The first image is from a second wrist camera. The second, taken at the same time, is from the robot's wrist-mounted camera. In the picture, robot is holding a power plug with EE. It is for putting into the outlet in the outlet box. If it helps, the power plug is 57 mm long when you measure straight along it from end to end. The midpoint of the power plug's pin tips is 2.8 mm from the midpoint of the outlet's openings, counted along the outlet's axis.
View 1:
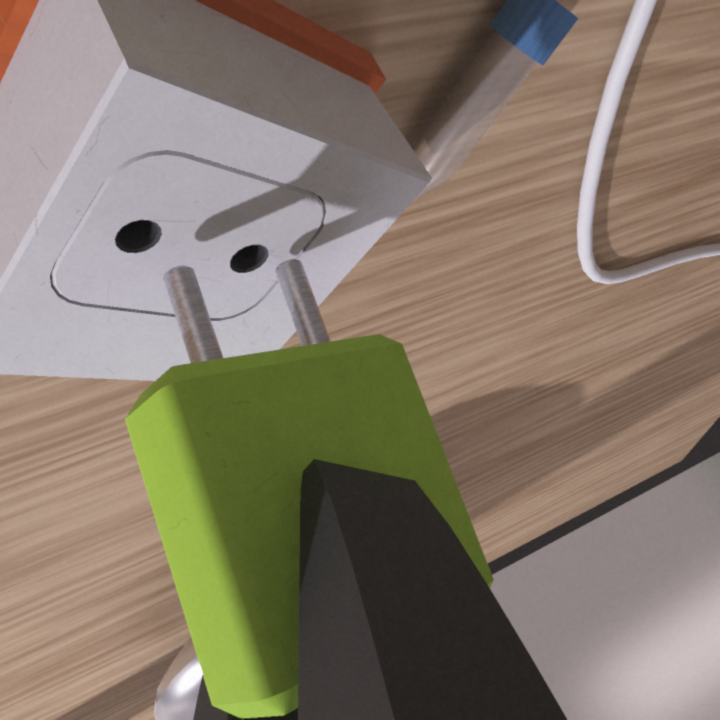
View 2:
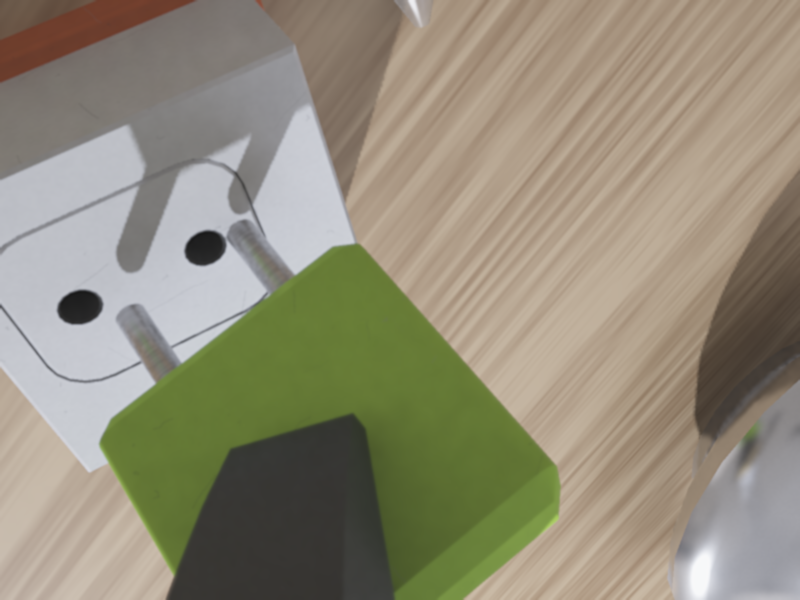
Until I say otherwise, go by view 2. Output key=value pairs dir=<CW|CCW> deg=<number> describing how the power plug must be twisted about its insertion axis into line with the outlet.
dir=CW deg=10

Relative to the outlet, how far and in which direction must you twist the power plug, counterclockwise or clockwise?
Twist it 10° clockwise.

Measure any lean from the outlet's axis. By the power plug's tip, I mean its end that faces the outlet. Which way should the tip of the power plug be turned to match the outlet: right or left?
Right

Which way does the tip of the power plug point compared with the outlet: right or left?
Left

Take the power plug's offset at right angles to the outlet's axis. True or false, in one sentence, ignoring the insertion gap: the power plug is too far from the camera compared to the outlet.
False, it is not too far from the camera.

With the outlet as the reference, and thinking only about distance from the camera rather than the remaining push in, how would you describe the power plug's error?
Closer to the camera than the target

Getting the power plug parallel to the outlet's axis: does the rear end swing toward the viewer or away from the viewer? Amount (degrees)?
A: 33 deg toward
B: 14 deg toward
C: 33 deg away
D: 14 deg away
B

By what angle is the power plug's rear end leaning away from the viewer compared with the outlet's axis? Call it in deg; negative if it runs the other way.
14

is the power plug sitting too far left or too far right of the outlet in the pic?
too far right
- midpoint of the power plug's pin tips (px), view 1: [235, 267]
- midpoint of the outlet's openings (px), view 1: [197, 248]
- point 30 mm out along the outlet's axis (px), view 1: [276, 422]
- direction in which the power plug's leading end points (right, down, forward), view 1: [-0.34, -0.92, 0.19]
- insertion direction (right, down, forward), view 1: [-0.42, -0.79, 0.45]
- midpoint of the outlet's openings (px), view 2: [143, 277]
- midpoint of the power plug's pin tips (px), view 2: [183, 270]
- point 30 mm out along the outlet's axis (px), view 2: [203, 423]
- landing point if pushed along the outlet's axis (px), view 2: [178, 259]
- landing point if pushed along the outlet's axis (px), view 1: [228, 253]

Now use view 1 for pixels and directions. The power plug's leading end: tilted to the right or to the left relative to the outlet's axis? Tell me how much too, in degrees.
6 deg right

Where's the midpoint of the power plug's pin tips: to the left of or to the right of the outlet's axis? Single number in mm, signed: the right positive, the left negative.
3.8
